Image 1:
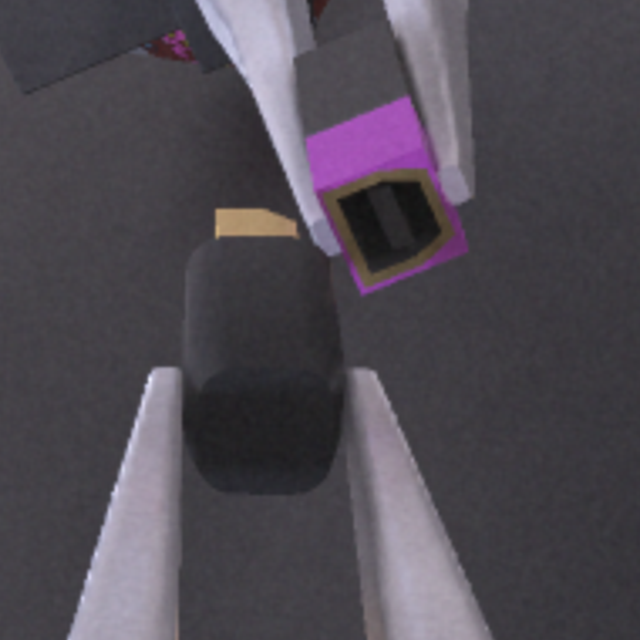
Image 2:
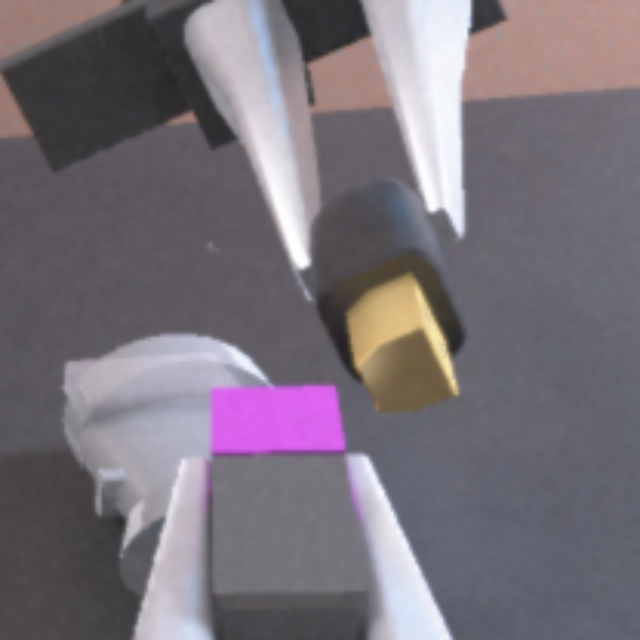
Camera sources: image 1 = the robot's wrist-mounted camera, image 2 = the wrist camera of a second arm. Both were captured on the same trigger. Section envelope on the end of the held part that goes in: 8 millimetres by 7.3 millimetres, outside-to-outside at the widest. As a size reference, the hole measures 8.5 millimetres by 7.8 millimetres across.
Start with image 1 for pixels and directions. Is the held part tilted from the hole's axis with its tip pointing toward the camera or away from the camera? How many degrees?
away, 2.4°
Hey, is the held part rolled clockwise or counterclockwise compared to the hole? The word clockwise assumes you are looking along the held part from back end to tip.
clockwise
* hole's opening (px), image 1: (392, 221)
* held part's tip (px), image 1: (255, 249)
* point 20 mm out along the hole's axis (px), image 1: (414, 318)
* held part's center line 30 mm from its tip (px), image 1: (263, 397)
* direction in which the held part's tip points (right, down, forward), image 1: [-0.03, -0.27, 0.96]
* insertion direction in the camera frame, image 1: [-0.04, -0.31, 0.95]
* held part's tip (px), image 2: (404, 375)
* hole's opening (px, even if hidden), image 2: (272, 447)
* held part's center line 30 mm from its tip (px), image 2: (377, 249)
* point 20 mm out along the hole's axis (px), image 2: (265, 359)
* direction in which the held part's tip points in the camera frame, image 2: [0.02, 0.34, -0.94]
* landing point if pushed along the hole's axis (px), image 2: (409, 396)
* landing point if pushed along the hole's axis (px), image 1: (253, 228)
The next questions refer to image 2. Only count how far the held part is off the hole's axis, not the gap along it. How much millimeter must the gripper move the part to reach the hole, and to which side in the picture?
12.7 mm to the left
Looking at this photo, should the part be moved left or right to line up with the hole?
It should be moved left.
